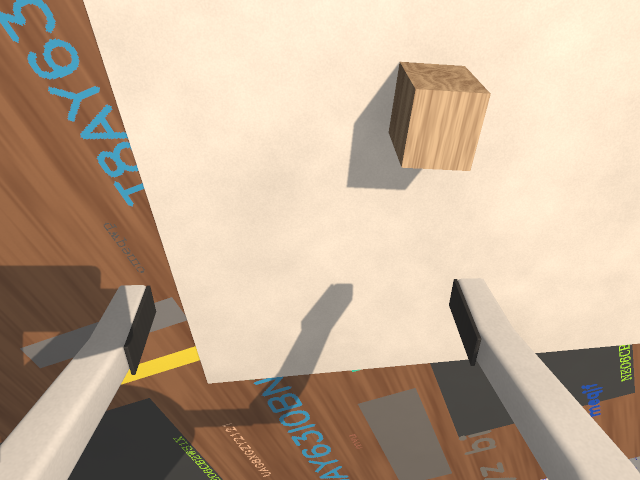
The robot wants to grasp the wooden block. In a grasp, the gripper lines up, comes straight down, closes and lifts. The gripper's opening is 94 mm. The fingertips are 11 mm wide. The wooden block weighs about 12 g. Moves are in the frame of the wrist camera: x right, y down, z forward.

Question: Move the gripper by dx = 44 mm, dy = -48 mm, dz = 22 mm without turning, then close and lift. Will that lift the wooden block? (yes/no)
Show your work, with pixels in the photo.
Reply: Open fingertips: (297, 155) and (557, 152)
Their height above the table: 21 mm
Way in: clear.
The fingers overlap it by 9 mm from their tips.
Width at the pads: 24 mm
Once gripped, the pads press on it head-on.
Weight: about 12 g
Center of mass: (434, 115), 12 mm horizontally from the middle of where it's gripped
The pads can hold that.
Answer: yes

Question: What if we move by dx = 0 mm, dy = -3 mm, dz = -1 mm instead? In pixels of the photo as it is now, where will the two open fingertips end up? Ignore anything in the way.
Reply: (152, 290) and (451, 284)

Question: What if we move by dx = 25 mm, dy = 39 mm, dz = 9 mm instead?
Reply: (238, 413) and (519, 405)

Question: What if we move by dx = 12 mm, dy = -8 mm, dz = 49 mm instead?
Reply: (221, 264) and (449, 260)

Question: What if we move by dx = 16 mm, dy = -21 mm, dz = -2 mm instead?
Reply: (202, 230) and (502, 225)

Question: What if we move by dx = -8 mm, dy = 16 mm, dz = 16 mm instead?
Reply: (146, 338) and (417, 332)

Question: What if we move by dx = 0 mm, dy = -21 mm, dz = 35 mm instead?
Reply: (183, 233) and (427, 229)
